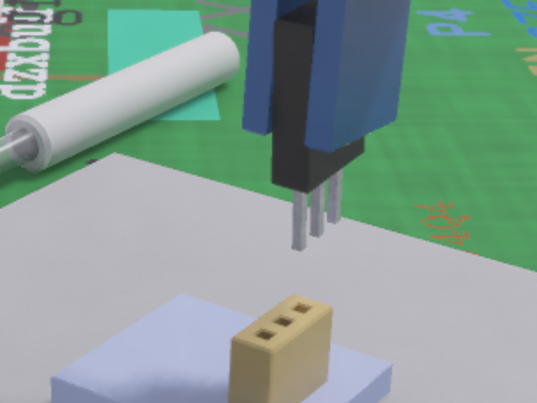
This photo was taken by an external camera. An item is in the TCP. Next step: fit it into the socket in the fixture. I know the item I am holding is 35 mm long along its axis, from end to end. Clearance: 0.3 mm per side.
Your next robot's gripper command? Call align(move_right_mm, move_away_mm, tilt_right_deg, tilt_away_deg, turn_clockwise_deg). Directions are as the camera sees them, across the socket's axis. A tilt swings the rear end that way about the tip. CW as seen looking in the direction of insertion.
align(-4.1, -9.8, 2, 3, 0)

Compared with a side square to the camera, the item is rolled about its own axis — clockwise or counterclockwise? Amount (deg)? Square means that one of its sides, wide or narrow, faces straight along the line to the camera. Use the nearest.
Clockwise, 29 deg

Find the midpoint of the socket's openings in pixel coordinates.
(283, 320)

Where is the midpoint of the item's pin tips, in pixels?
(316, 234)

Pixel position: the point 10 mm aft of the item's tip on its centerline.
(318, 173)

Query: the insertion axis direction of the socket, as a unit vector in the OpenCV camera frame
[-0.03, 0.88, 0.47]

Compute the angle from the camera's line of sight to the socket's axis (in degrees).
62 deg

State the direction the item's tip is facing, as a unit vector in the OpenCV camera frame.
[0.01, 0.85, 0.52]

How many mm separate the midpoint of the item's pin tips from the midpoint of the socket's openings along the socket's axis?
10 mm

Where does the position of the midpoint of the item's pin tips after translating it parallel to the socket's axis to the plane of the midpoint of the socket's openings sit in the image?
(312, 292)
